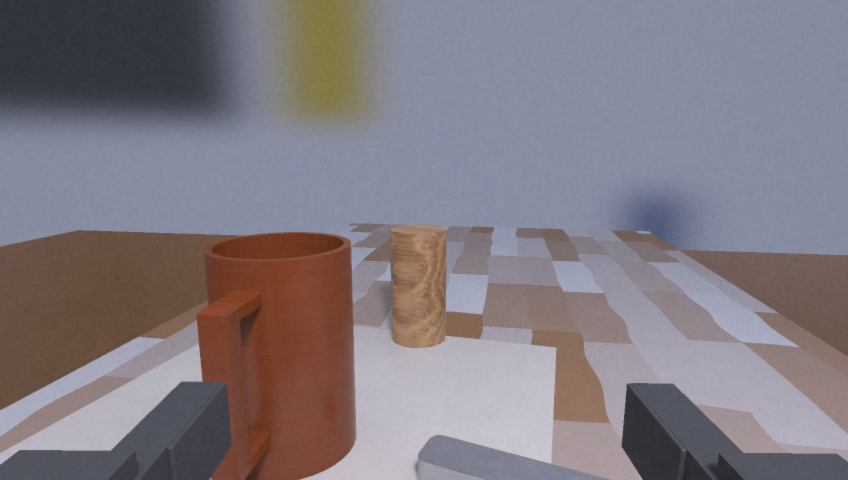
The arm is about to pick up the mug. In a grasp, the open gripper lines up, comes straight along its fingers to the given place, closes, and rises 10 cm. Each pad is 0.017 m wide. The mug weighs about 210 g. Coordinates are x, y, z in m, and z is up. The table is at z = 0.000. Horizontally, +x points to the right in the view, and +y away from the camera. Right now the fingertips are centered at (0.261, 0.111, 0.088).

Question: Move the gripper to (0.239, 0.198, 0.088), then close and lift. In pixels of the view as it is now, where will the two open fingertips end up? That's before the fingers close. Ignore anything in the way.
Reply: (257, 301) and (488, 301)

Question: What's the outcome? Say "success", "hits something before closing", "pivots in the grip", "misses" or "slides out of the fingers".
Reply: hits something before closing
